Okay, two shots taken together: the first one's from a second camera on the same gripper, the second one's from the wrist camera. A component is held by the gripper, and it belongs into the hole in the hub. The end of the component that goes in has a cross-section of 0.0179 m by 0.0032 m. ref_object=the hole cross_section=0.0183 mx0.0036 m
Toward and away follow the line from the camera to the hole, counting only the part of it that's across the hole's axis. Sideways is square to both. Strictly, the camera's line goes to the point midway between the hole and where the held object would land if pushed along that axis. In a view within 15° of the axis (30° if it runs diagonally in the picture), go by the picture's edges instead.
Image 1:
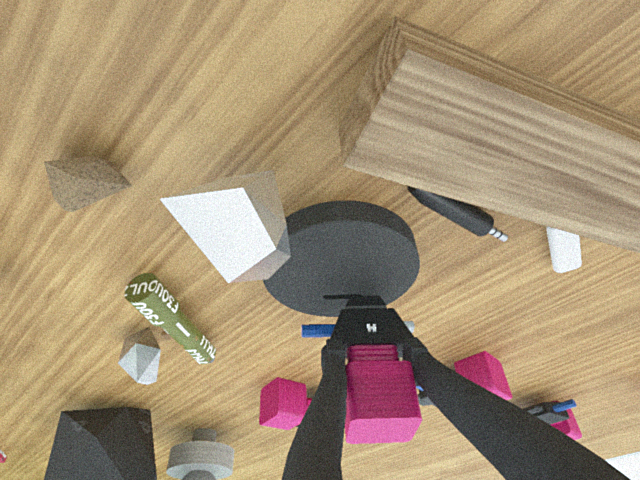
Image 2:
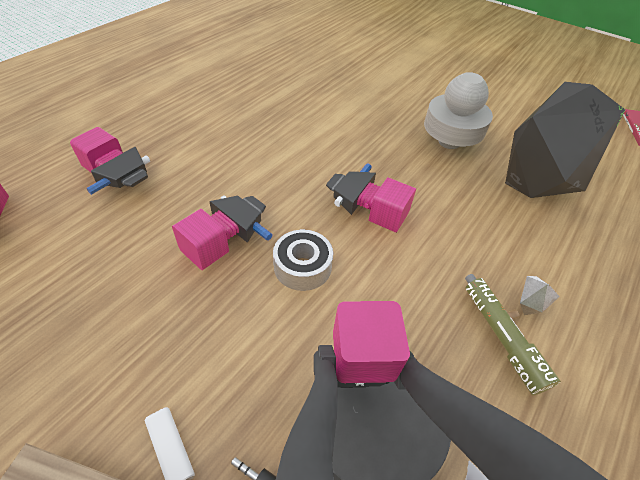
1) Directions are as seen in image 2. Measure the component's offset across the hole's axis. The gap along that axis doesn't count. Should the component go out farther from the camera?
Yes
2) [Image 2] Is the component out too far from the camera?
No
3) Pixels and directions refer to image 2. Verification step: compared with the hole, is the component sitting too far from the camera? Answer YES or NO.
NO
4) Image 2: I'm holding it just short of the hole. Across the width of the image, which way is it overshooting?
To the left.
